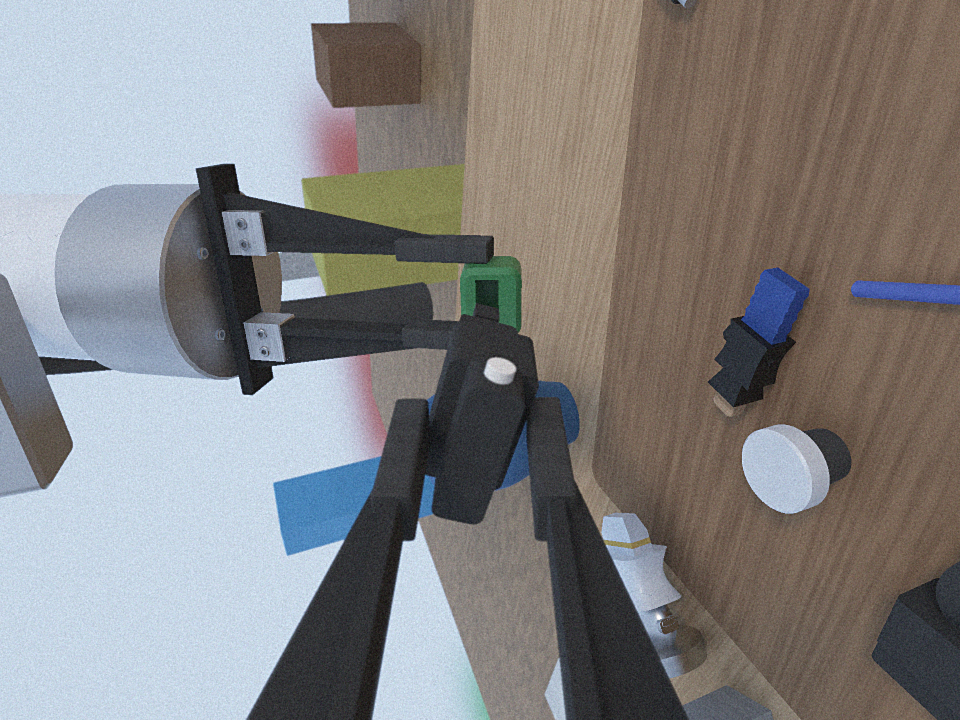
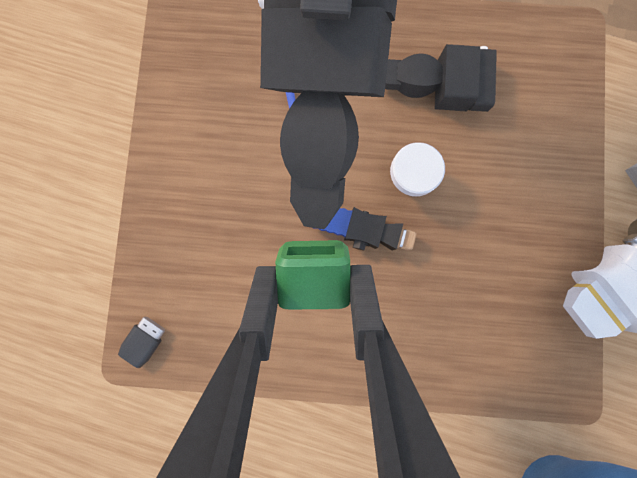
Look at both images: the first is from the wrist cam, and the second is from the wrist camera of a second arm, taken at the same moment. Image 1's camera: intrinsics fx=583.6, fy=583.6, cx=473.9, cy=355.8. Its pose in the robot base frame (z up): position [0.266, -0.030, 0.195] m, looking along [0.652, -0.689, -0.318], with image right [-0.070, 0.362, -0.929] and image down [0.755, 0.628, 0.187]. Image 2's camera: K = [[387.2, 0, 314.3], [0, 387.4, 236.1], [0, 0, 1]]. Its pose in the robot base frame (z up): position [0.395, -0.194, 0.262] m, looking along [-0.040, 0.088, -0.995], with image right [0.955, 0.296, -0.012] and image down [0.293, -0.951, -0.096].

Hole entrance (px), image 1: (487, 303)
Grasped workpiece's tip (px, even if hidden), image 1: (481, 317)
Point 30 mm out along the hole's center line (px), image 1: (483, 333)
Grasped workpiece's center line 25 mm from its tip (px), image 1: (479, 350)
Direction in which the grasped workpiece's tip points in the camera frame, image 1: [0.03, -0.48, 0.88]
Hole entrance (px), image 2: (311, 250)
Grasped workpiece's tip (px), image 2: (315, 226)
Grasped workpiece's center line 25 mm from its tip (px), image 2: (319, 155)
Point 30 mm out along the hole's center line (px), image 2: (308, 169)
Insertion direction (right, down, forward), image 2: [0.03, 0.94, 0.33]
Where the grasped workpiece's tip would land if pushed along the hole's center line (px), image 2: (316, 252)
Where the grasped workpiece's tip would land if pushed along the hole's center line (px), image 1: (482, 308)
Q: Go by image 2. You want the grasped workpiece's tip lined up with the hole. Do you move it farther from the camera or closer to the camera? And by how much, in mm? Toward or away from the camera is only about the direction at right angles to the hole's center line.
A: 1.8 mm farther
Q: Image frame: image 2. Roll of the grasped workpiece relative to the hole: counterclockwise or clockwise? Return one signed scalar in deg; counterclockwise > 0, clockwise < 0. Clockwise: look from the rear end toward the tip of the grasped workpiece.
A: -17
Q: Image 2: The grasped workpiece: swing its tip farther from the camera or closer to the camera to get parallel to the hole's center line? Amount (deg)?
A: 2° farther
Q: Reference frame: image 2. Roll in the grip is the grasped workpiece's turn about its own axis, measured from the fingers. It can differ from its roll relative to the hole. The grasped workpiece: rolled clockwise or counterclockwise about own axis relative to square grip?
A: Clockwise
